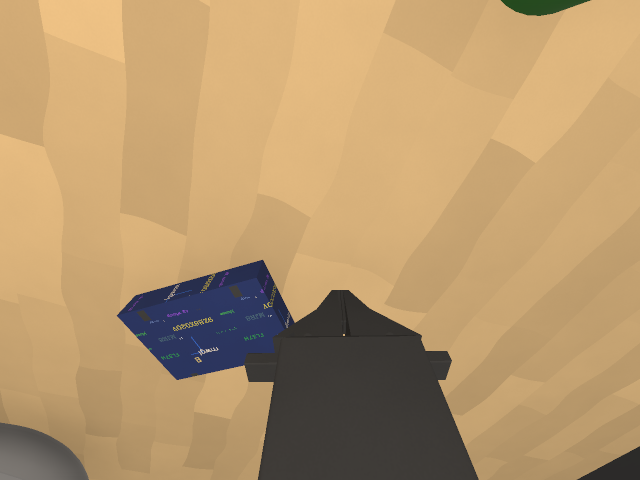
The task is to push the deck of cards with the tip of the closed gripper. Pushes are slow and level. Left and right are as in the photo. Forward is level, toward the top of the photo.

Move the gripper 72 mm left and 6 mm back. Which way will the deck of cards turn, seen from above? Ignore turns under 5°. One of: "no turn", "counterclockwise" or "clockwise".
counterclockwise

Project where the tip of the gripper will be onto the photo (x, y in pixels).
(226, 302)

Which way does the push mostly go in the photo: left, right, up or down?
left

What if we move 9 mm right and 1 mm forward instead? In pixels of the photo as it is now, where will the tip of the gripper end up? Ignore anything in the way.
(353, 294)
